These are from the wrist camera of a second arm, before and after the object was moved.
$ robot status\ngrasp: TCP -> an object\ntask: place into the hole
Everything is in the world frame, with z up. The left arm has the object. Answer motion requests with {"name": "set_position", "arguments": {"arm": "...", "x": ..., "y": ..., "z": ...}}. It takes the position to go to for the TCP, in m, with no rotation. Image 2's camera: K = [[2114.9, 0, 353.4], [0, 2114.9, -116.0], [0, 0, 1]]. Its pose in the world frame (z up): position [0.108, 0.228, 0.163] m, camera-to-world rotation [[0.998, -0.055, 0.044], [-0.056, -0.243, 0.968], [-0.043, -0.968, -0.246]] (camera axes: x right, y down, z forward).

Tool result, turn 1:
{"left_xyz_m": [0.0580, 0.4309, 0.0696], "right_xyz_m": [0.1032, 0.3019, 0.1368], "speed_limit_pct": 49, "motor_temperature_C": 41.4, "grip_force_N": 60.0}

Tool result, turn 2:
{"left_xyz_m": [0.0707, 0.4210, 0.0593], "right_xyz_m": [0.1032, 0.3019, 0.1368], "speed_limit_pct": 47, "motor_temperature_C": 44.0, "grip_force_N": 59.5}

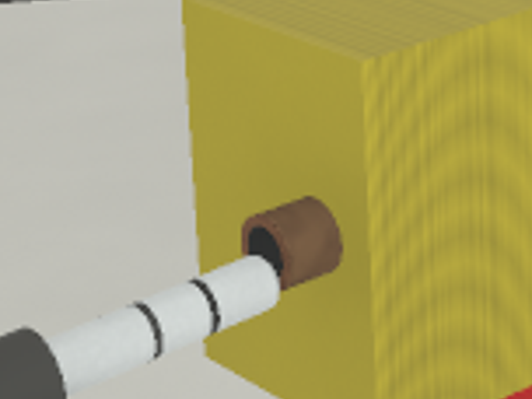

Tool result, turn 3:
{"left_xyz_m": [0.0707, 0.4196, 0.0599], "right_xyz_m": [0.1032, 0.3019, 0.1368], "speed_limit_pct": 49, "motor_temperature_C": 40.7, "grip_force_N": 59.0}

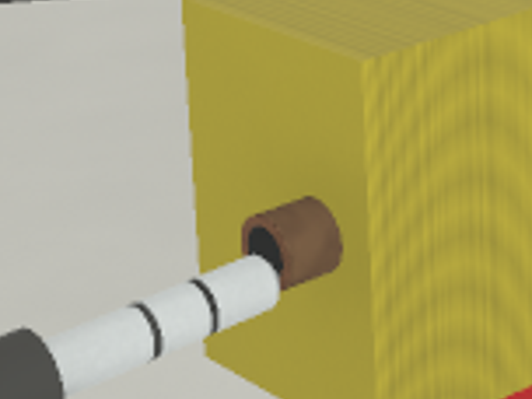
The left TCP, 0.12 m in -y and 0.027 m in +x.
{"name": "set_position", "arguments": {"arm": "left", "x": 0.0977, "y": 0.2996, "z": 0.0599}}
